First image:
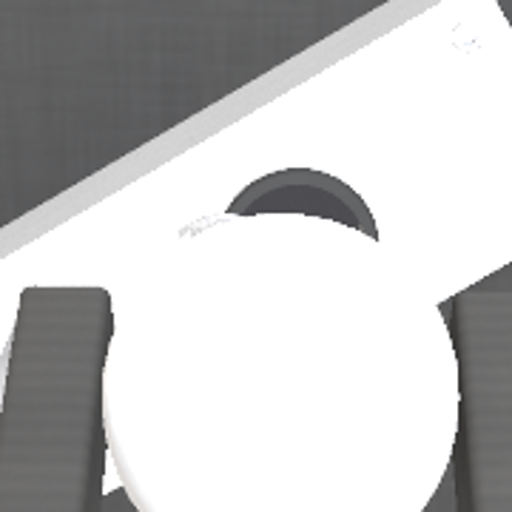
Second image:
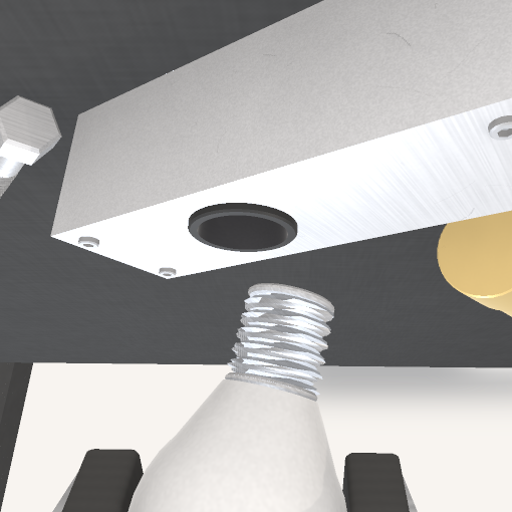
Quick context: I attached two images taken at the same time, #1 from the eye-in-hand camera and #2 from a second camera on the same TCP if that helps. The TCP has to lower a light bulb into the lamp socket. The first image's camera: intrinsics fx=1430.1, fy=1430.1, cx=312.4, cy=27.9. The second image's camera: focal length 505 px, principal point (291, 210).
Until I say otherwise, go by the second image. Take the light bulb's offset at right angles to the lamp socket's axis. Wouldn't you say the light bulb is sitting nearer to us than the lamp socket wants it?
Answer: Yes
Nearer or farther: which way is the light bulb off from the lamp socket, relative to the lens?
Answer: Nearer
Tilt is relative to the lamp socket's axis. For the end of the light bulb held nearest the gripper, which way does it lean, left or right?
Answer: left
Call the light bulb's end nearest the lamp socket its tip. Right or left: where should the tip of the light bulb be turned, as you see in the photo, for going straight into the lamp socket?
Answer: left
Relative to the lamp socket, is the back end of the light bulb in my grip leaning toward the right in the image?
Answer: No
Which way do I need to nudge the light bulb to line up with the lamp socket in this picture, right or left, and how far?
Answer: Left, 9.8 mm
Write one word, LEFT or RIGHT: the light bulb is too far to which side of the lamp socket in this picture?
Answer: RIGHT
